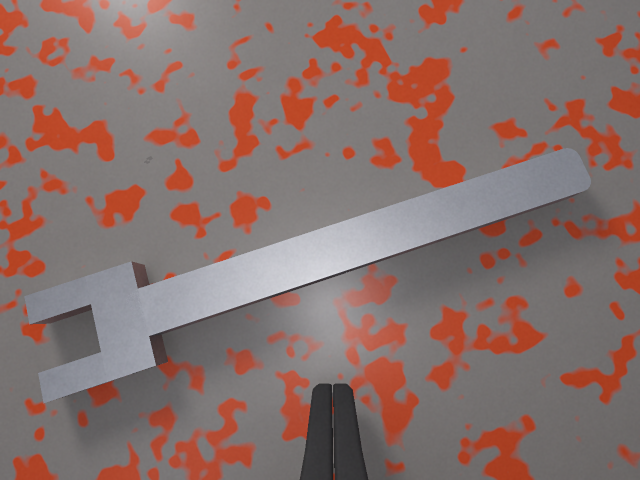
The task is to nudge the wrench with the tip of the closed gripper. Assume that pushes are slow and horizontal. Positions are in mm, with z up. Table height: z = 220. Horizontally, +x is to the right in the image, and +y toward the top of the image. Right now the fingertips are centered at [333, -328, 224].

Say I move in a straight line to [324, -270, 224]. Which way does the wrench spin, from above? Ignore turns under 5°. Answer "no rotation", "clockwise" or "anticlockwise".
anticlockwise

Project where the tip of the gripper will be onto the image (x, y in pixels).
[302, 179]

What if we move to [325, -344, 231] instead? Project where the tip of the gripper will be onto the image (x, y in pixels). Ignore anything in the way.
[301, 465]

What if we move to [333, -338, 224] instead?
[332, 430]

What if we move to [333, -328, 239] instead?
[333, 403]

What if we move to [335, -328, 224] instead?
[341, 389]
